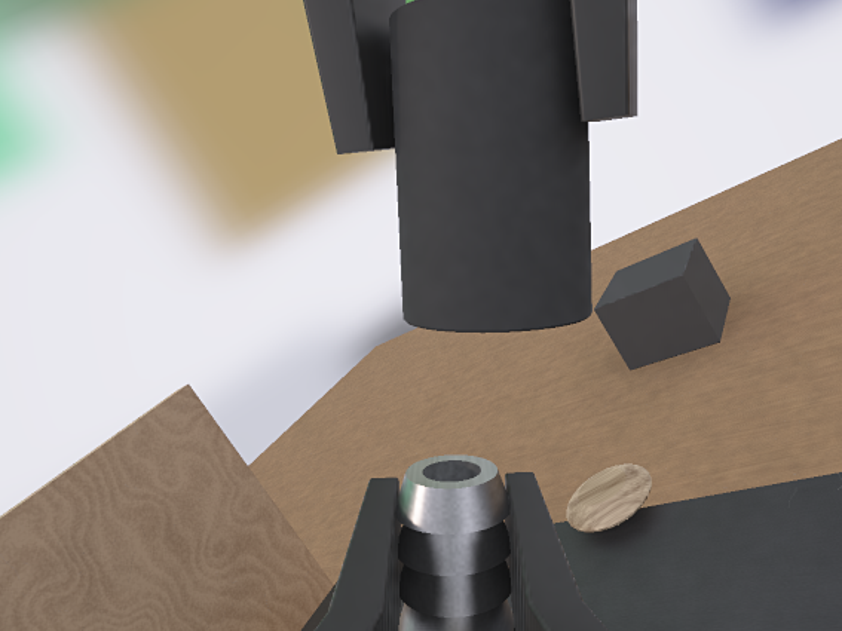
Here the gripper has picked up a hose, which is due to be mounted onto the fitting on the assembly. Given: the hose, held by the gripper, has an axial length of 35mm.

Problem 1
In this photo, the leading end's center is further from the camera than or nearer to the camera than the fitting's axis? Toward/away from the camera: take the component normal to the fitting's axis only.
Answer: nearer

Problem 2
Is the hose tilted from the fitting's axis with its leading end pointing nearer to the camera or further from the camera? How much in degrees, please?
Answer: 1° further

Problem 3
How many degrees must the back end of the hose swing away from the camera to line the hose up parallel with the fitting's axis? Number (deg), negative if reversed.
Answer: +1
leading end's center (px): (496, 315)
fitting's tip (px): (451, 470)
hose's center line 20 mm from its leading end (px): (491, 147)
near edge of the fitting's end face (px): (450, 488)
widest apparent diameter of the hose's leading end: 189 px
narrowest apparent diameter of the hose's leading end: 31 px
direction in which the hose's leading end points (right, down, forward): [0.04, 0.99, 0.10]
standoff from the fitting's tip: 25.7 mm
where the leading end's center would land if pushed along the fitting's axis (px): (502, 522)
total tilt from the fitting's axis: 2°
